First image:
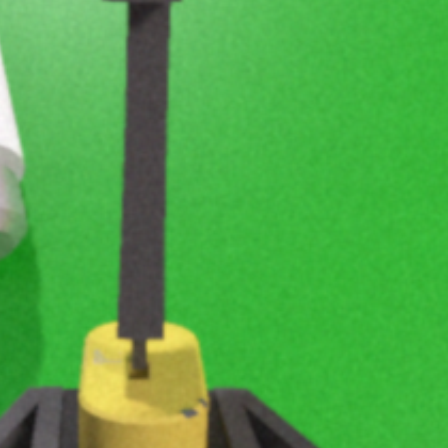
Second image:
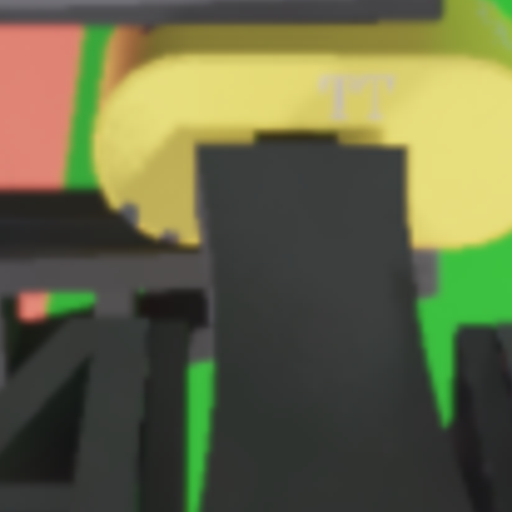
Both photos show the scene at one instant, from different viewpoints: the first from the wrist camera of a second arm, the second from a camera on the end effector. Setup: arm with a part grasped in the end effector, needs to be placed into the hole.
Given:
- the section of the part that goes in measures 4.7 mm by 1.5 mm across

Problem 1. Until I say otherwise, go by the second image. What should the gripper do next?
It's lined up and straight, so slide it straight in.
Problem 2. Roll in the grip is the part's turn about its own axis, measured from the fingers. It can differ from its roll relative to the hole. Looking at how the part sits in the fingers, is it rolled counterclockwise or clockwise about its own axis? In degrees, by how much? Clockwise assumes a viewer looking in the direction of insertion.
0°
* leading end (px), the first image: (138, 361)
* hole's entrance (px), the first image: (138, 369)
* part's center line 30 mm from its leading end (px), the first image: (146, 54)
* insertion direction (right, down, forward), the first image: [-0.01, 0.91, 0.41]
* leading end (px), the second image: (299, 152)
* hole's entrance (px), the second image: (298, 147)
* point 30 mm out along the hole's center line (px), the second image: (315, 343)
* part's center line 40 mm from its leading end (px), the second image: (323, 437)
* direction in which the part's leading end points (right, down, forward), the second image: [-0.02, -0.44, 0.90]
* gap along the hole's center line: 0.9 mm
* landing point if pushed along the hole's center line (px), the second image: (298, 147)
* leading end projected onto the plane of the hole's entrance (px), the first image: (138, 369)
